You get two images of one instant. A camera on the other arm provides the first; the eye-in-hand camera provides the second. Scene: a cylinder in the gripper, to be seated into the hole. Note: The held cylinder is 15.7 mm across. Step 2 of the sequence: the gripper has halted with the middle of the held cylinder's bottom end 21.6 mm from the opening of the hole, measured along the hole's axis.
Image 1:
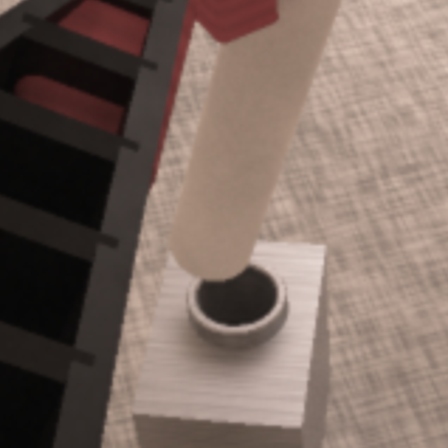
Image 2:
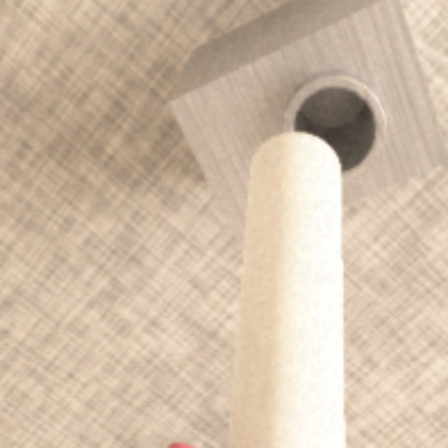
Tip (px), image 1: [210, 244]
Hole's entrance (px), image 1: [236, 293]
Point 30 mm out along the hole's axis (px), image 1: [225, 187]
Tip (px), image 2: [295, 172]
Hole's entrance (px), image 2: [334, 132]
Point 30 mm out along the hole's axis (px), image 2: [338, 186]
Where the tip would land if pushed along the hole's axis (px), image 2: [296, 135]
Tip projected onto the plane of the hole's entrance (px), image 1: [219, 319]
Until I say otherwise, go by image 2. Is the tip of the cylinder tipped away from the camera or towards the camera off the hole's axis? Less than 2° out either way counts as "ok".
Towards
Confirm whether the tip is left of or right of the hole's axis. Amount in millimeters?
Left, 7.3 mm
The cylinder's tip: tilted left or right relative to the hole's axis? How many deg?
Right, 1°
